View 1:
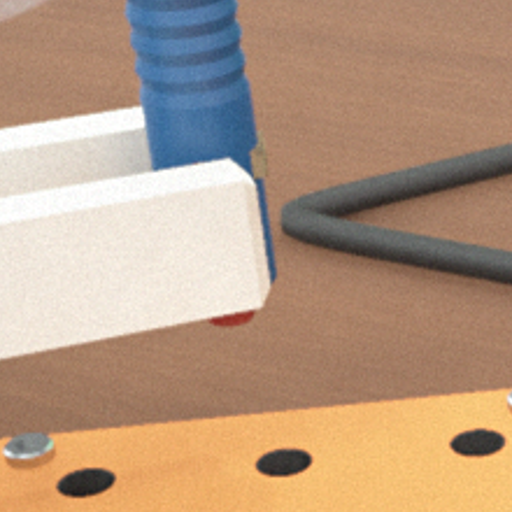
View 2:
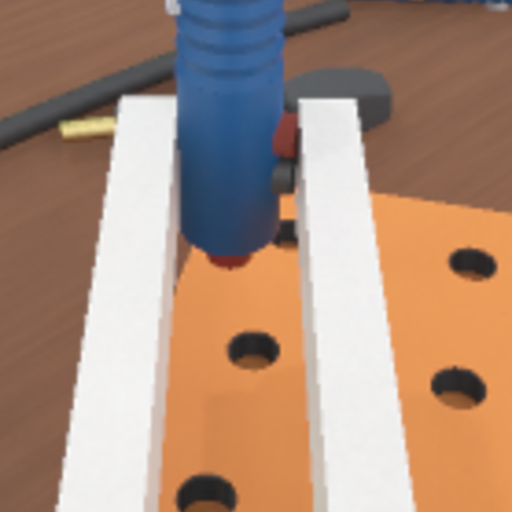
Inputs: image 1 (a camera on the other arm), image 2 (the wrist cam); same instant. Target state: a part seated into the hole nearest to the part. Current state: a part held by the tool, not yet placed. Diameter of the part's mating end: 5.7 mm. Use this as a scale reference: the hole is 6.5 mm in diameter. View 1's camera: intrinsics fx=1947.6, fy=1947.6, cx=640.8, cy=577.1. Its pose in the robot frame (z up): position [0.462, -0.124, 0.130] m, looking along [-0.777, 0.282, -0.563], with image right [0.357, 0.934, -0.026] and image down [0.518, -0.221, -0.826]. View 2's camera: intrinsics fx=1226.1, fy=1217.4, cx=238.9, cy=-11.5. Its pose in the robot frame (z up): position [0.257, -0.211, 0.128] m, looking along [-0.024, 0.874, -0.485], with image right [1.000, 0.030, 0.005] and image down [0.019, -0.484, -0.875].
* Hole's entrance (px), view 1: (284, 462)
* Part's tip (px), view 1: (231, 316)
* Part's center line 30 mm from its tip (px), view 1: (191, 66)
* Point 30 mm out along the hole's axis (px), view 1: (249, 233)
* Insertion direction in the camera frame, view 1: [0.03, 0.83, 0.56]
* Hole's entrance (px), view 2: (253, 350)
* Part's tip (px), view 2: (229, 254)
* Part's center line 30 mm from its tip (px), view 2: (230, 43)
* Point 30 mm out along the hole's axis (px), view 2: (256, 165)
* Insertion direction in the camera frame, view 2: [0.00, 0.87, 0.48]
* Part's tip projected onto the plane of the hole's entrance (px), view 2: (229, 367)
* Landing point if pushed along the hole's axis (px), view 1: (253, 456)
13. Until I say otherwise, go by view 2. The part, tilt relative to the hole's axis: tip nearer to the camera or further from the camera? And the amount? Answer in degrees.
0 deg
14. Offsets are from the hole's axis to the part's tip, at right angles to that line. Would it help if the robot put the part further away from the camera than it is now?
Yes
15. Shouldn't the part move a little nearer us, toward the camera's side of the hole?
No
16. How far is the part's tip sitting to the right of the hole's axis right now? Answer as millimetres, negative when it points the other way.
-3.0
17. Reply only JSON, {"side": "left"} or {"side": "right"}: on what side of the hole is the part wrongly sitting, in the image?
{"side": "left"}
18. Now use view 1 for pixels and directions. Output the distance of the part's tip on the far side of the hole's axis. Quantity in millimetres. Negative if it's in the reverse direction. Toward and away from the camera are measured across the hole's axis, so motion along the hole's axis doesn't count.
2.5
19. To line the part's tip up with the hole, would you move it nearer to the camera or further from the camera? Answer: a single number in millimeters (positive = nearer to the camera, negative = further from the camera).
2.5
